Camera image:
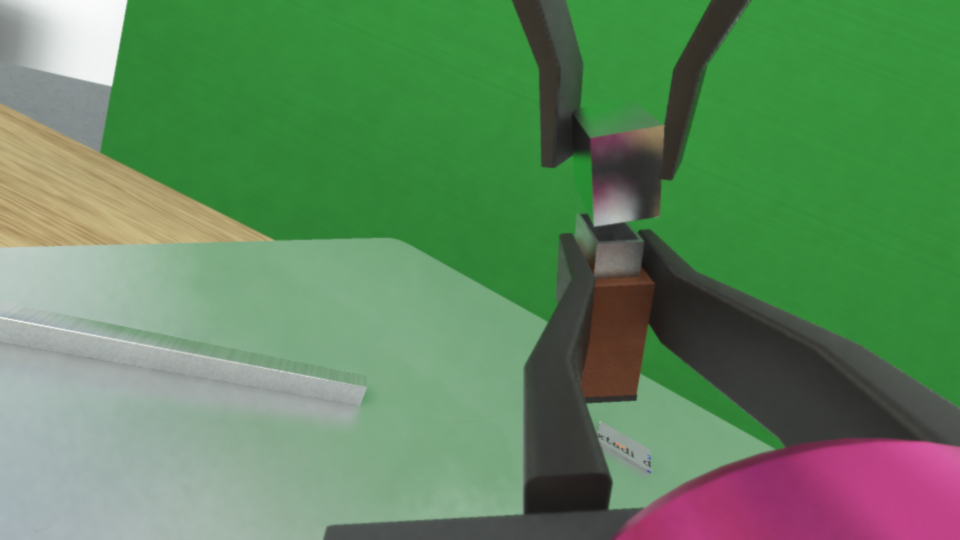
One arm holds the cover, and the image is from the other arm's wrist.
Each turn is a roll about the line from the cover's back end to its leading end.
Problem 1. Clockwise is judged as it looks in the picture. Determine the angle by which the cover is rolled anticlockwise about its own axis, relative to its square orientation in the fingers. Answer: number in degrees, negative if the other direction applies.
28

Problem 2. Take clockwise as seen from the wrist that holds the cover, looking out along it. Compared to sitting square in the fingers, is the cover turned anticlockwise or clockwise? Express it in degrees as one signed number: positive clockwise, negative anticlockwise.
-28
